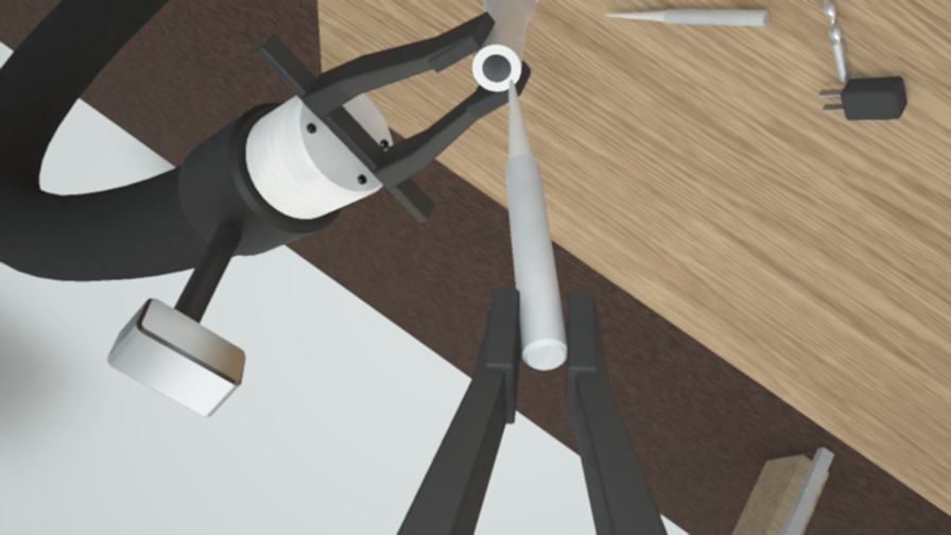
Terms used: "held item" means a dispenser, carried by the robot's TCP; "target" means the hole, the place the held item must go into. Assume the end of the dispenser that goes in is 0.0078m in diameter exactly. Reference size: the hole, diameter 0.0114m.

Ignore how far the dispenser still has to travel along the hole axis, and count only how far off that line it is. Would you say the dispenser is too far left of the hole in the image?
No
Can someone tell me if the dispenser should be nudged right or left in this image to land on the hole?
It should be nudged left.
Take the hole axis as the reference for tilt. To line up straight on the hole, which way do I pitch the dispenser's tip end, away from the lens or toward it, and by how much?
Away from the lens, 3°
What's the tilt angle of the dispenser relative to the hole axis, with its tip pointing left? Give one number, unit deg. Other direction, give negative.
+8
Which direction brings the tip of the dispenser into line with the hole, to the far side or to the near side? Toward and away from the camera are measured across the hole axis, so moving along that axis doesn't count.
Far side
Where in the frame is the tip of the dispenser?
(511, 81)
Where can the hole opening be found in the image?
(496, 68)
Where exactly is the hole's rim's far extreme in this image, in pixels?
(494, 82)
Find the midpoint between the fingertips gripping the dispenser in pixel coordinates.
(543, 319)
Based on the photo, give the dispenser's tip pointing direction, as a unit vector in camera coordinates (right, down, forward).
[-0.02, -0.68, 0.74]
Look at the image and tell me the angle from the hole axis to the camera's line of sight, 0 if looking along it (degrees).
23°
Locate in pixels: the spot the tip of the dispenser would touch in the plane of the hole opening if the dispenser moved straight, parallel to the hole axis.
(515, 57)
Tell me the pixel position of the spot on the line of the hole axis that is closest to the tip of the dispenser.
(491, 92)
